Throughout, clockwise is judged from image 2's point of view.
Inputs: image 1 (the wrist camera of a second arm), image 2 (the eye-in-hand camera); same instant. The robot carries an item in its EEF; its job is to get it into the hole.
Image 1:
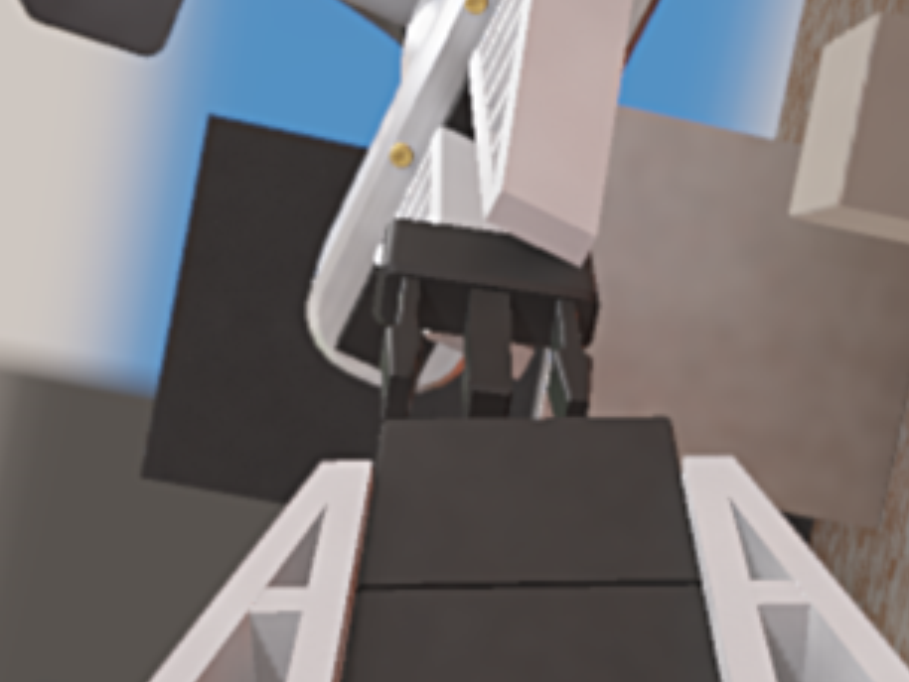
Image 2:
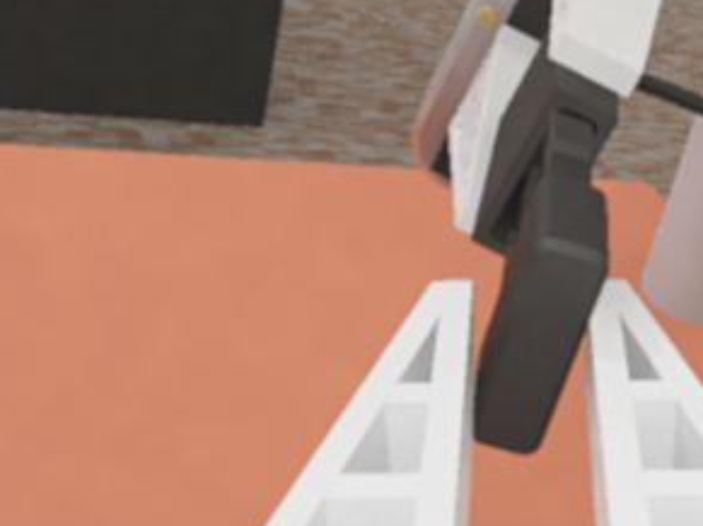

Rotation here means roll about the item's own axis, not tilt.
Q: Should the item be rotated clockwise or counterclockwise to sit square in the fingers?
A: counterclockwise
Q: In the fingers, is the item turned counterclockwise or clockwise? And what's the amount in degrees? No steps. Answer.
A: clockwise, 17.9°
